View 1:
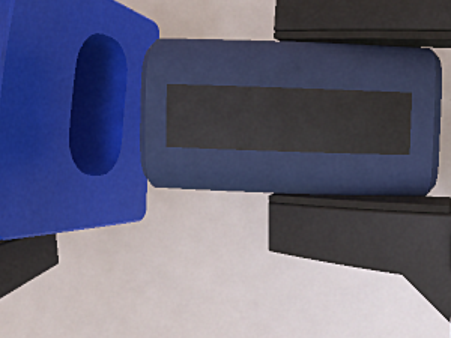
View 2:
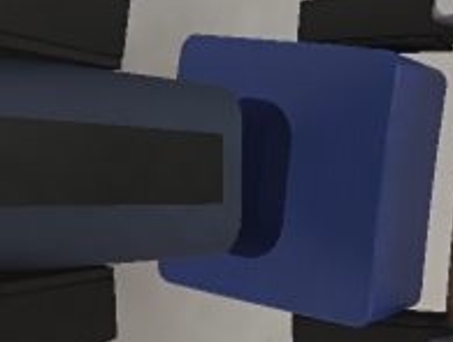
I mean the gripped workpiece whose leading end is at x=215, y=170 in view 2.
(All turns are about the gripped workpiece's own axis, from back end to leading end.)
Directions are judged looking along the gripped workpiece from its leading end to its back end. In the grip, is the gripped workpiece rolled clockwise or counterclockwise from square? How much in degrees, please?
clockwise, 3°
